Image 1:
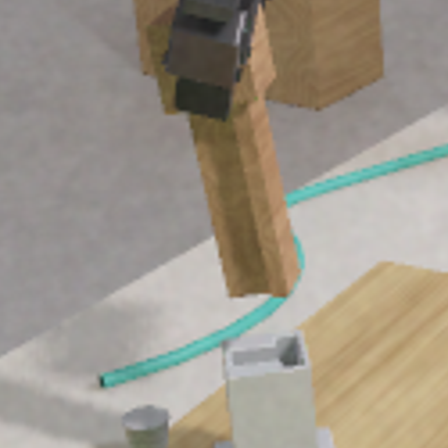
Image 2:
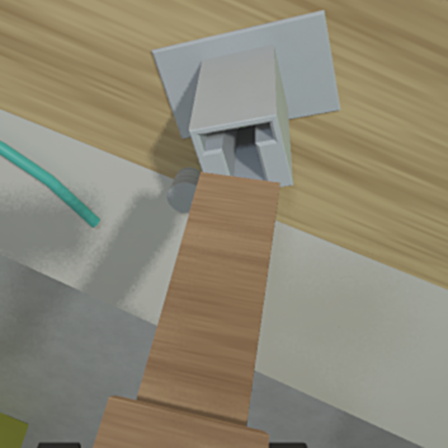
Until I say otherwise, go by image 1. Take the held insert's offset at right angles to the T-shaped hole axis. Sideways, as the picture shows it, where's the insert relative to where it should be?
Too far right

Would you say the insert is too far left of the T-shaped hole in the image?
No

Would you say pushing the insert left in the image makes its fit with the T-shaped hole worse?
No

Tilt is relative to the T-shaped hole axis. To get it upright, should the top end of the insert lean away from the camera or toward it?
toward

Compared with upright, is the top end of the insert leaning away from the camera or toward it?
away

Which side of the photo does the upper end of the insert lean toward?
The left.
